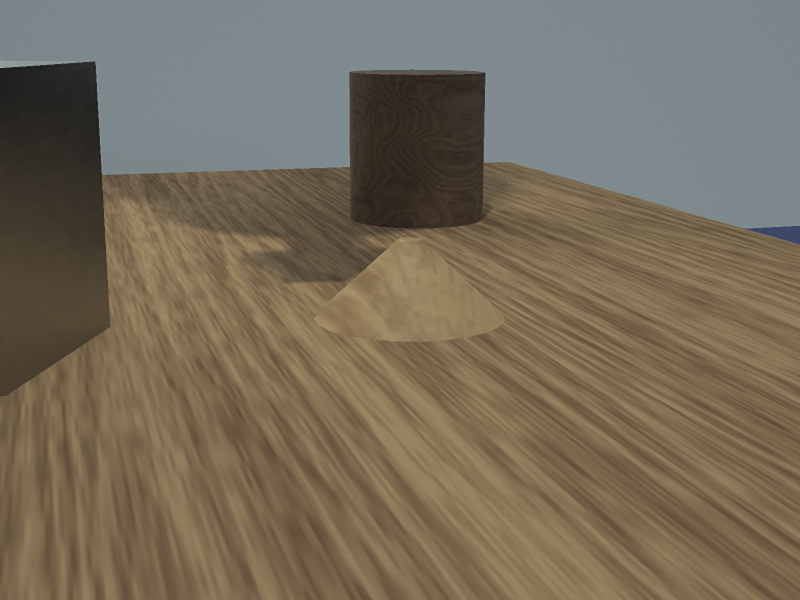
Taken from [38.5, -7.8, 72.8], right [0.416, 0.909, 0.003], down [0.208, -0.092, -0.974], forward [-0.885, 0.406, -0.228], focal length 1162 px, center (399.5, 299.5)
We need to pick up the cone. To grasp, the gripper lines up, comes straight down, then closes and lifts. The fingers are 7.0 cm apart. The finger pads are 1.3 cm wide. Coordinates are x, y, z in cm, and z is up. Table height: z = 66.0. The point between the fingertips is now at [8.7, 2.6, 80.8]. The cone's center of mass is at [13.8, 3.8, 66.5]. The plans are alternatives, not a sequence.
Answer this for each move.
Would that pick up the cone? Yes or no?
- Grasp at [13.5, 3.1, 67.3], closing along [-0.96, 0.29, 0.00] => No
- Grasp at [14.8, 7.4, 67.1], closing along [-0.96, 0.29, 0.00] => No
